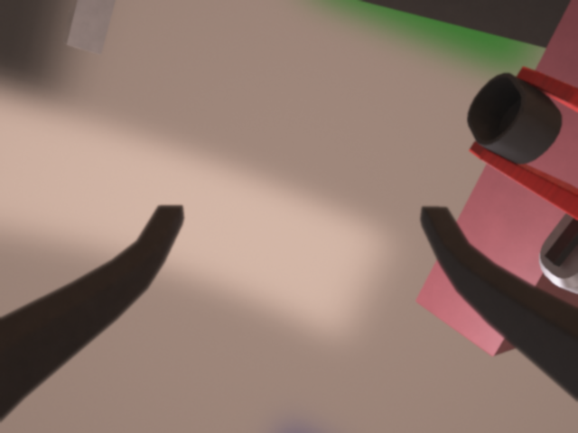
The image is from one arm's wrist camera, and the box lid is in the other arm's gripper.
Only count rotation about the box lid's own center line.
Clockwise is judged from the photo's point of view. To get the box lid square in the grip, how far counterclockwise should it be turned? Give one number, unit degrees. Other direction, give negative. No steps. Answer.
16
